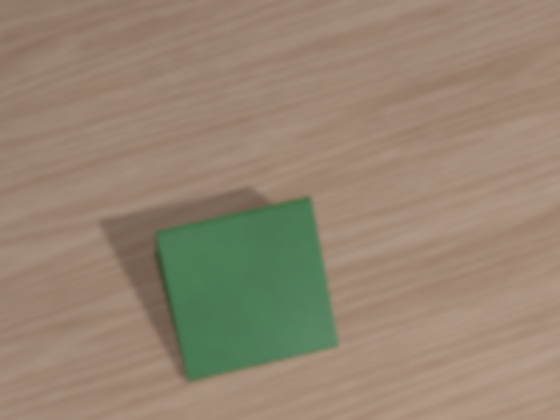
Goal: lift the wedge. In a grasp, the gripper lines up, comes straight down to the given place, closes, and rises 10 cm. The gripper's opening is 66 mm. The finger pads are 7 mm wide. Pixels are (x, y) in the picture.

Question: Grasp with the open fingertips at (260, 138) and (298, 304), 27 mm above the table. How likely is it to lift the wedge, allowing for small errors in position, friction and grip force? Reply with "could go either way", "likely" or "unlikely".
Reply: unlikely
